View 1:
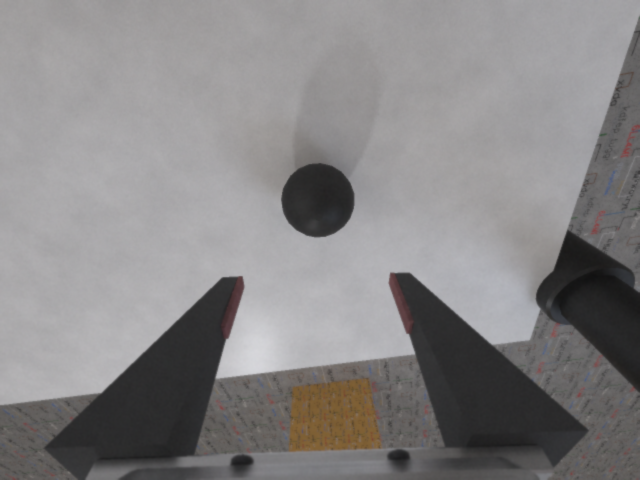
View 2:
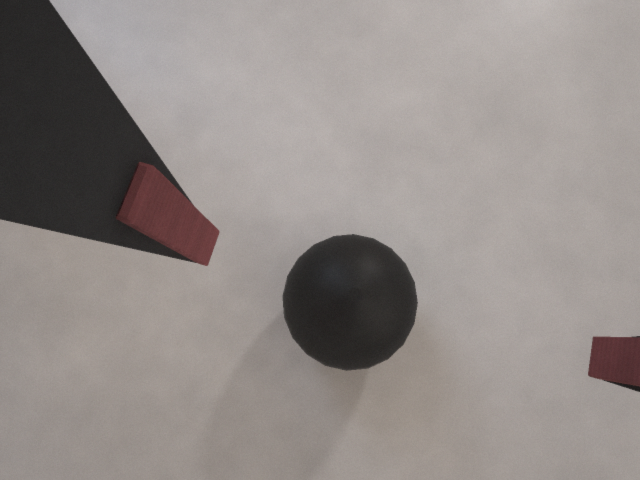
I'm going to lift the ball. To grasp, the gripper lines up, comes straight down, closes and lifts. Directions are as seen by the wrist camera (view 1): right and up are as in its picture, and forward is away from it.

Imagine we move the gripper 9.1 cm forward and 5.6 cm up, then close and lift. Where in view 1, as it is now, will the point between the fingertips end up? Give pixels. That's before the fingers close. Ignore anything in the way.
[317, 193]

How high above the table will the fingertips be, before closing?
3.3 cm

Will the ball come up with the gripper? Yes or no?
Yes

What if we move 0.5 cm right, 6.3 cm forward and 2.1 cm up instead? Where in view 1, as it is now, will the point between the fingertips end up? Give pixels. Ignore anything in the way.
[324, 236]

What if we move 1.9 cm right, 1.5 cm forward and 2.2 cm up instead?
[352, 233]

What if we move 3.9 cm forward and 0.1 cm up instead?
[317, 269]

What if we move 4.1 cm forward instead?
[317, 270]
